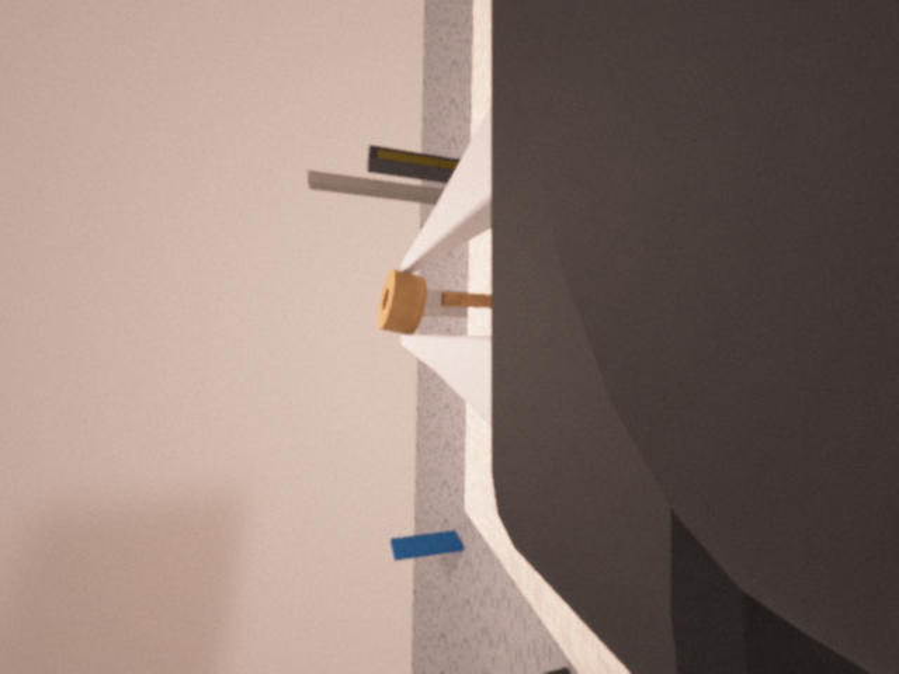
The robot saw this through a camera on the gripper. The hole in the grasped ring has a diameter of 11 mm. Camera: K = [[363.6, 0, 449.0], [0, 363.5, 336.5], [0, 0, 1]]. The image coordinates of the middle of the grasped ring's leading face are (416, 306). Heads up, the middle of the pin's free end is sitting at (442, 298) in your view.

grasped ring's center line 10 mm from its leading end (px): (396, 301)
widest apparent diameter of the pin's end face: 15 px
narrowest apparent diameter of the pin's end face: 4 px
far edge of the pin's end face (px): (440, 298)
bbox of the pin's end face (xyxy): [440, 291, 444, 306]
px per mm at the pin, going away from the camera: 0.5
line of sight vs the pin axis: 75.4°
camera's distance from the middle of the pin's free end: 17.7 cm
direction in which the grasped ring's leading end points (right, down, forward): [0.91, 0.19, 0.36]
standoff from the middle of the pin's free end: 12.0 mm
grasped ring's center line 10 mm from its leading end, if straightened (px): (395, 305)
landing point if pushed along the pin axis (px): (440, 307)
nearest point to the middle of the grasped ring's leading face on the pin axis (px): (418, 297)

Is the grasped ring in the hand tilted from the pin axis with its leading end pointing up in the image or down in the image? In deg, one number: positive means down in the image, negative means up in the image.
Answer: +10.4

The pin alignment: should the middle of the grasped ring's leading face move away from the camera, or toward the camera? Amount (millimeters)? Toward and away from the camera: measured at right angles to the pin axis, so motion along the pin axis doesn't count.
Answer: Hard to tell from this view: somewhere between 7.0 mm toward and 5.0 mm away. A closer look or another angle would help.

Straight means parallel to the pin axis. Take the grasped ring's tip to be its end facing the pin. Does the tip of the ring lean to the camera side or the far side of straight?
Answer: It leans to the far side, by 4.7°.

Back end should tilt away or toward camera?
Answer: away
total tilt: 11.4°
